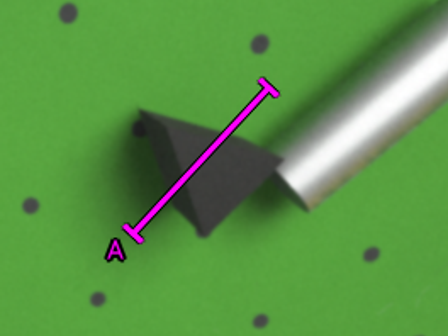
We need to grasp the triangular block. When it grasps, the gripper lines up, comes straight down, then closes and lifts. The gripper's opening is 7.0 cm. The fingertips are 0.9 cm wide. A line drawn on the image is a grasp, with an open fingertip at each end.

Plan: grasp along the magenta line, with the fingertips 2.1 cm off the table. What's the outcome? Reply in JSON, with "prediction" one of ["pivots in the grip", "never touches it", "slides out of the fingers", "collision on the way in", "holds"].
{"prediction": "holds"}
